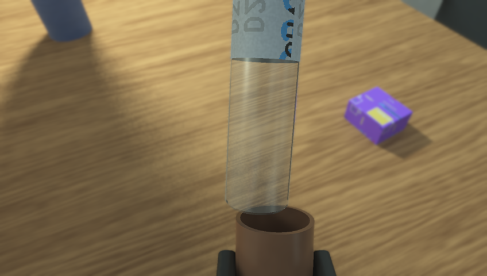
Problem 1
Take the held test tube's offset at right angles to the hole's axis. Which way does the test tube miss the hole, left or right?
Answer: left

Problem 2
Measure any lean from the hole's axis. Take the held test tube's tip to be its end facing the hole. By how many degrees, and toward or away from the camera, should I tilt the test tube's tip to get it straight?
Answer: 3 degrees, toward the camera.

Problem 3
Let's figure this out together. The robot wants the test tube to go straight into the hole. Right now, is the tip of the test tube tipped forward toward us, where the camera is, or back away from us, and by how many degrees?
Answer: Back away from us, 3 degrees.

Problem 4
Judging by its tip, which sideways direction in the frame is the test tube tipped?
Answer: Left

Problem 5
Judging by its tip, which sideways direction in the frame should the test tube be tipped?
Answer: Right
